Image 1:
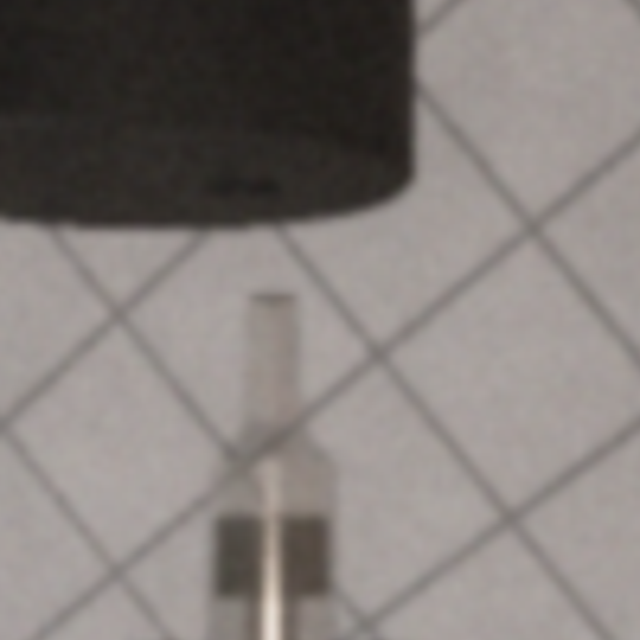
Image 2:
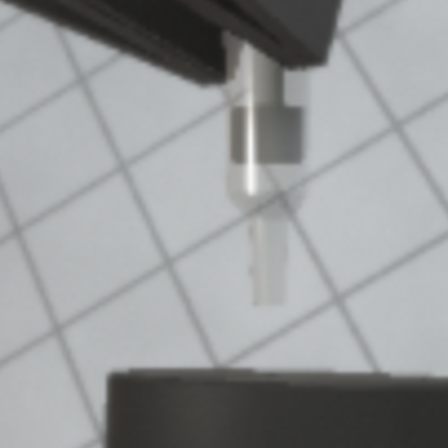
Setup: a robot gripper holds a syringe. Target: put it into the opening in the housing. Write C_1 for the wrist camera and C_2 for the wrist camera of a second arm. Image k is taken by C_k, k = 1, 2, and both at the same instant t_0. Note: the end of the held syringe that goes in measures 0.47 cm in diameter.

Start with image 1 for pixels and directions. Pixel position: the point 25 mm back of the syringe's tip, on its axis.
(271, 628)
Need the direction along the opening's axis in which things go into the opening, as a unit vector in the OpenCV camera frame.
[0.00, -1.00, 0.09]
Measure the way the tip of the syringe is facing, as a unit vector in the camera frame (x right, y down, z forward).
[0.00, -0.99, 0.14]
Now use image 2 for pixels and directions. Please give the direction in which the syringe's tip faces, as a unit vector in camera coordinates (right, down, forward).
[0.01, 1.00, 0.01]
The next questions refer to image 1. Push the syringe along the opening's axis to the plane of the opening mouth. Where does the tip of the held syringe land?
(273, 198)
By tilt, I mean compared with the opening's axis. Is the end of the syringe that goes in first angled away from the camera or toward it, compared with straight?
away
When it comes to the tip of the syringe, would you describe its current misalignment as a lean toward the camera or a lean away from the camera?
Away
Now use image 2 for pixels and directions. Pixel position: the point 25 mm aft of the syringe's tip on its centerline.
(266, 90)
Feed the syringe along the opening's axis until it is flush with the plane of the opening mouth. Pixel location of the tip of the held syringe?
(267, 371)
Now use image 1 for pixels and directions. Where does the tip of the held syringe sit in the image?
(273, 297)
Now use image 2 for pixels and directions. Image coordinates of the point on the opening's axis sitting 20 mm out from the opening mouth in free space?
(260, 195)
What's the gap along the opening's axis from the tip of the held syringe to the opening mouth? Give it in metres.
0.0077 m
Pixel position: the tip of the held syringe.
(269, 305)
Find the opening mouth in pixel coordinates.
(254, 372)
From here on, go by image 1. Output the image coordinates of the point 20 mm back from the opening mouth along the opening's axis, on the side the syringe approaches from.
(241, 456)
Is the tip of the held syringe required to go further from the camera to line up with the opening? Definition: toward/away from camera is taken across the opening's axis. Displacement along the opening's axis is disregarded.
no
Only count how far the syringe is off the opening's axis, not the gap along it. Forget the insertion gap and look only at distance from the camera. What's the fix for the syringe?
Move it toward the camera.
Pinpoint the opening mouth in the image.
(243, 188)
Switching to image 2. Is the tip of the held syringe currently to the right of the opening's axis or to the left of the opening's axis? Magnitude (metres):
right, 0.0014 m
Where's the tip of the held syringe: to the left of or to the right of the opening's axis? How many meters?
right, 0.0014 m
